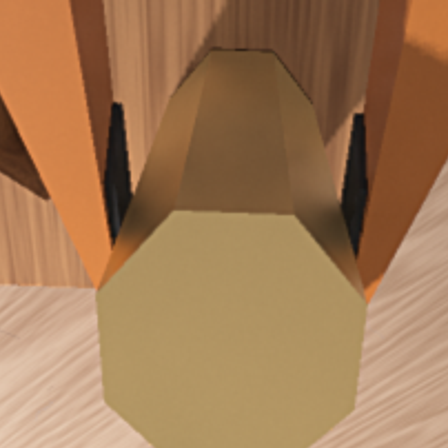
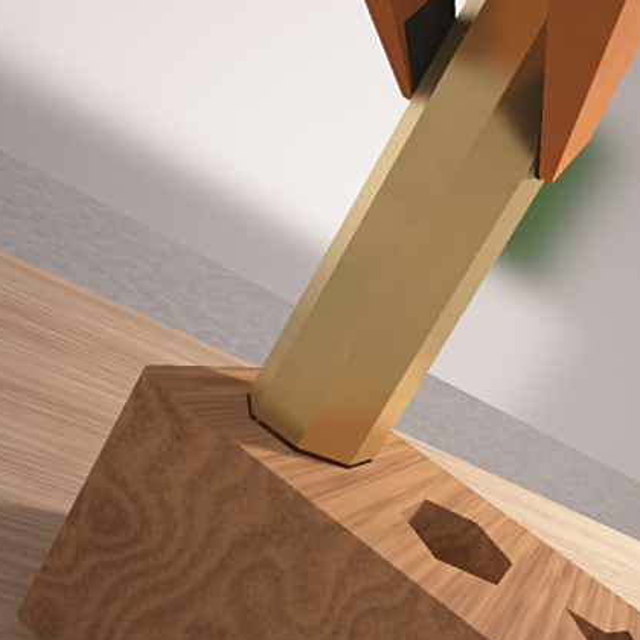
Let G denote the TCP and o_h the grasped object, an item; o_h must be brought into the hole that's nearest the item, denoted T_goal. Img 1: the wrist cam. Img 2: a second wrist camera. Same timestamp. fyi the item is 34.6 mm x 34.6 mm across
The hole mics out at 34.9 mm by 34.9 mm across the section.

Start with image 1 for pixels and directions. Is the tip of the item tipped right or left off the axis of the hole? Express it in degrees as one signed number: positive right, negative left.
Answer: 0
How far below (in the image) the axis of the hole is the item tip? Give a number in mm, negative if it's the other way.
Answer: 0
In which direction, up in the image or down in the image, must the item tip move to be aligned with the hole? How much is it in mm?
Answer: 0 mm
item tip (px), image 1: (240, 135)
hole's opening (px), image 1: (240, 134)
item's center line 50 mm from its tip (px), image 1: (237, 188)
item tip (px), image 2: (313, 424)
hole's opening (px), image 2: (311, 428)
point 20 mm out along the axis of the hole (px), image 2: (347, 366)
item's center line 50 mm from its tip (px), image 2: (407, 264)
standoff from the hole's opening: 1 mm
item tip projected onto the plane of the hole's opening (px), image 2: (311, 428)
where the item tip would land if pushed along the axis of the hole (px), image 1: (240, 134)
